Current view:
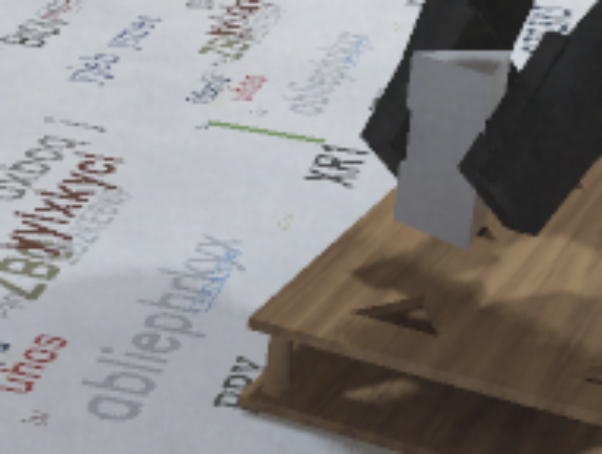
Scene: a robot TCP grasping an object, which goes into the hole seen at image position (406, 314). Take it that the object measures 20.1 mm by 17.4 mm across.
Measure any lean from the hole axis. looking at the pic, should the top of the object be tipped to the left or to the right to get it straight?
right
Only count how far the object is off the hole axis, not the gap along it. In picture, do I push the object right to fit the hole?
No
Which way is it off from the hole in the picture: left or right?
Right
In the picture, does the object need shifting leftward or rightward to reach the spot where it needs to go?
It needs shifting leftward.
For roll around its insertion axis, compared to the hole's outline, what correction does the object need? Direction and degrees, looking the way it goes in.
Counterclockwise 25°
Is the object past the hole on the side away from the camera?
Yes
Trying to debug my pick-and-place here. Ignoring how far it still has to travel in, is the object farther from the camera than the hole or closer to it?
Farther
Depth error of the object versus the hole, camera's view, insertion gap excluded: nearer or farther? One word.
farther
